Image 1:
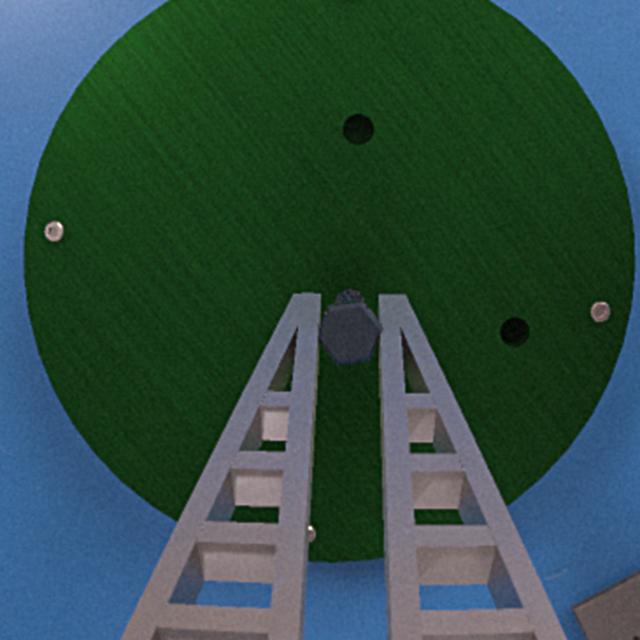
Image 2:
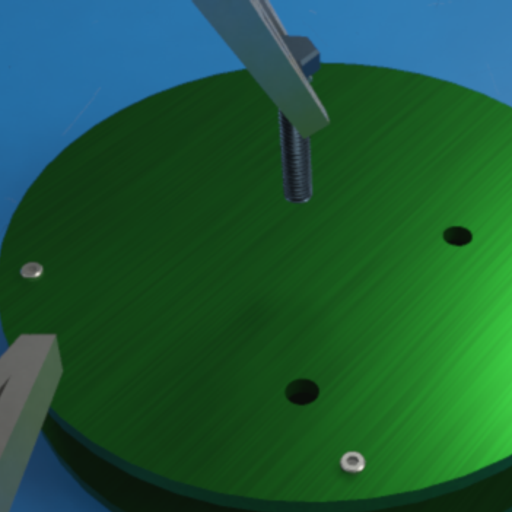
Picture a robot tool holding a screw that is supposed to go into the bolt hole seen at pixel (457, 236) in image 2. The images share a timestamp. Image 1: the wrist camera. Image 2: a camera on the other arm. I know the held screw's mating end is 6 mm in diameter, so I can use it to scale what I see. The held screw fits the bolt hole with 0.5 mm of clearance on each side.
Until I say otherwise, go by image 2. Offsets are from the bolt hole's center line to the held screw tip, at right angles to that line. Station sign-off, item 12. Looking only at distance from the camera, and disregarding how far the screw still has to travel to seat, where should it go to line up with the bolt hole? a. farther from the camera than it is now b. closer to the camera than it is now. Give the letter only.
a

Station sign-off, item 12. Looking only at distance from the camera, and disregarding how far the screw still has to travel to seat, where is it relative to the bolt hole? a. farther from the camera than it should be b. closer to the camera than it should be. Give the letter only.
b

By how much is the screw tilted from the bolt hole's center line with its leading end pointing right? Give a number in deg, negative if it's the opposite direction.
0.3

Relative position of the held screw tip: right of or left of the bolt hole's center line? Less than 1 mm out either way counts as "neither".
Left

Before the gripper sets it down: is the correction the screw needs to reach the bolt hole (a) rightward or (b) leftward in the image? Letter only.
a
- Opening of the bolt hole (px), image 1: (358, 129)
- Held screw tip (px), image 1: (350, 304)
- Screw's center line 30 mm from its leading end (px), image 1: (349, 329)
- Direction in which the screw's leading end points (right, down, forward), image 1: [-0.01, -0.18, 0.98]
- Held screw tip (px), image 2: (297, 195)
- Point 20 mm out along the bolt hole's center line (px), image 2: (465, 164)
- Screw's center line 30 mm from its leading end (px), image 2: (291, 67)
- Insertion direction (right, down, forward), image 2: [-0.02, 0.64, 0.77]
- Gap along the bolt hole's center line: 18 mm
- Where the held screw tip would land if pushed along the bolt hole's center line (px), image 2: (300, 258)
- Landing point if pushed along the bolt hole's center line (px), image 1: (349, 293)
